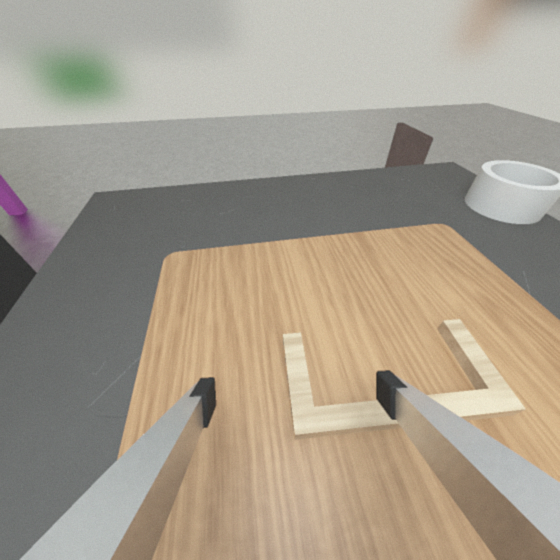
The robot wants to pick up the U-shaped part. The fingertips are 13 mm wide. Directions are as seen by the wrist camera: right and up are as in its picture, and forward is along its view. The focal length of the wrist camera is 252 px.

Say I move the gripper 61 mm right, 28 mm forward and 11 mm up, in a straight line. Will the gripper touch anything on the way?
No

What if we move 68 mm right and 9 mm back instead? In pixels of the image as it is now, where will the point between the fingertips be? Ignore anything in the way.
[437, 396]

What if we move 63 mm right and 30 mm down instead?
[416, 445]

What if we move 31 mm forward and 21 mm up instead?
[293, 335]

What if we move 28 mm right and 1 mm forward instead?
[348, 387]

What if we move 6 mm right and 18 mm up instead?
[307, 353]

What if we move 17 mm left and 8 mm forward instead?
[264, 382]

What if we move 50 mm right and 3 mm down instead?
[392, 393]

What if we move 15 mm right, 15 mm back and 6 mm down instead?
[329, 414]
